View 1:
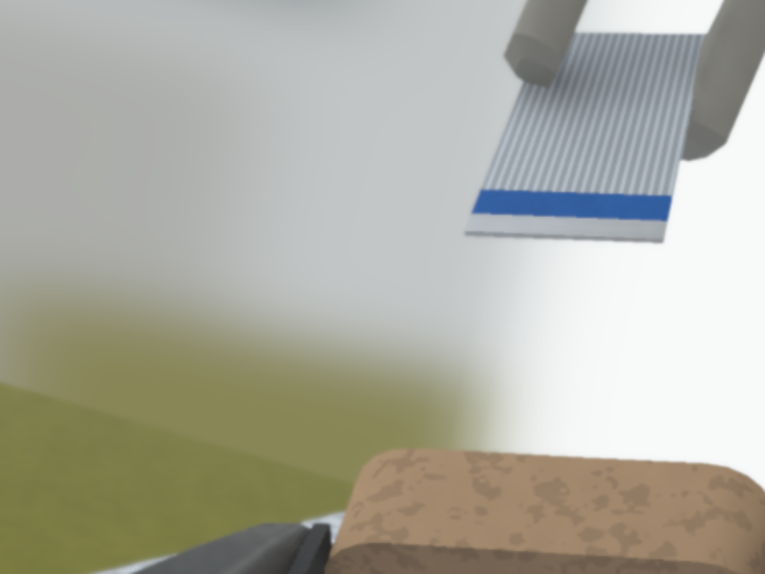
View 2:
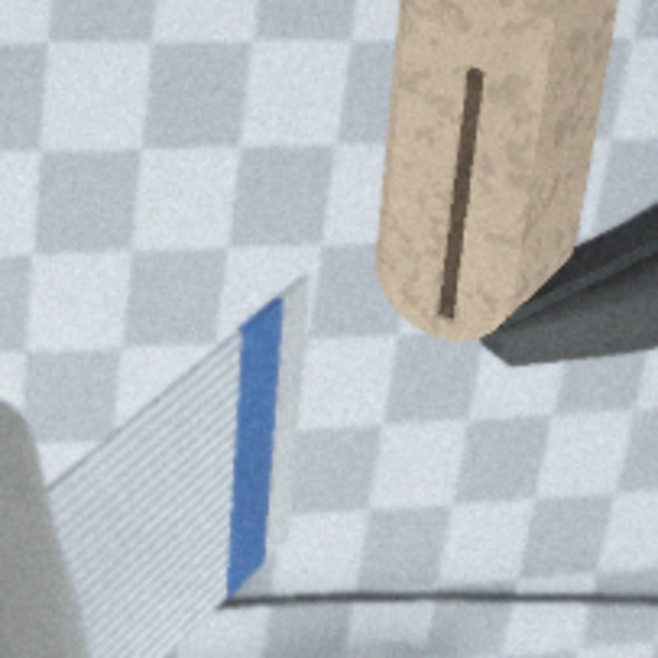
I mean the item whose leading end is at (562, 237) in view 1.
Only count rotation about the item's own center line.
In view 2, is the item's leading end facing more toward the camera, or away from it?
away
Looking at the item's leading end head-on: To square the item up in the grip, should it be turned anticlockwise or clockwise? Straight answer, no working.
clockwise
